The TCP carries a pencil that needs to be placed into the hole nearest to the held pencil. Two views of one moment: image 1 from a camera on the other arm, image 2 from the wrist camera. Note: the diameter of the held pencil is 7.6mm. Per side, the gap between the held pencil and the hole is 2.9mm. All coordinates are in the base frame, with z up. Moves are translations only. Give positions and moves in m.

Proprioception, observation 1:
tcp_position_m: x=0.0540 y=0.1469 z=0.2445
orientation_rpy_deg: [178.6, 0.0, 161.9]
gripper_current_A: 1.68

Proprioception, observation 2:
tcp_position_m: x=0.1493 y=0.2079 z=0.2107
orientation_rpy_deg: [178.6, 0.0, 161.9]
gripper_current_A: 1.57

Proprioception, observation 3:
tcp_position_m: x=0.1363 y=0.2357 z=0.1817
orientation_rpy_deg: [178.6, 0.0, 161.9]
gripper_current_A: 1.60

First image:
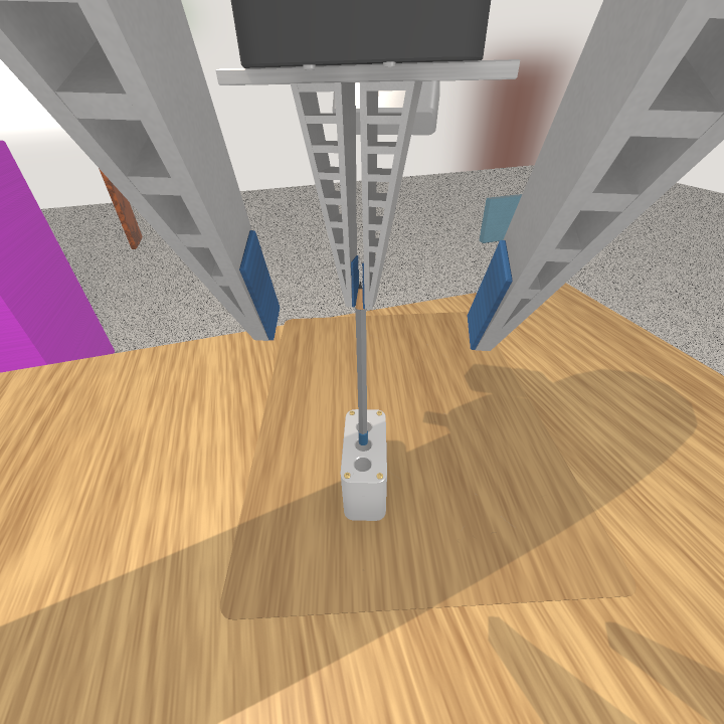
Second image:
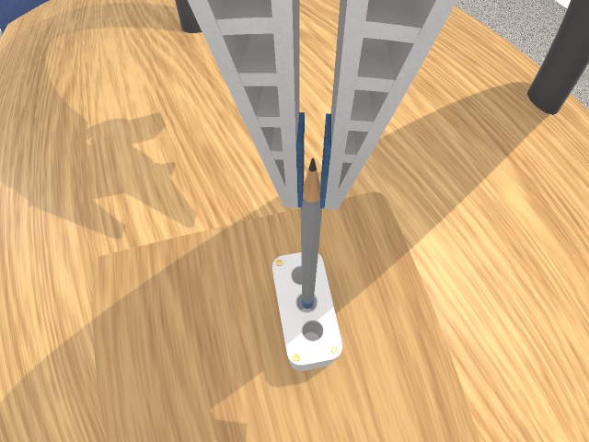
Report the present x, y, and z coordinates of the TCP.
x=0.1363 y=0.2357 z=0.1817
